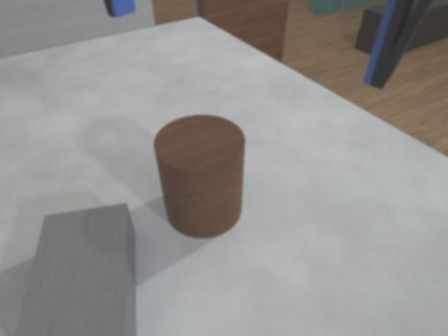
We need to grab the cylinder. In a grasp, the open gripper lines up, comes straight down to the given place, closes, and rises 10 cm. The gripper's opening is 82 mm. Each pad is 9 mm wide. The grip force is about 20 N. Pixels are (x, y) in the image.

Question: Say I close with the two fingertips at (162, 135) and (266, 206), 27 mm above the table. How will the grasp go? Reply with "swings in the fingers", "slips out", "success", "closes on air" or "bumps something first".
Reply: success
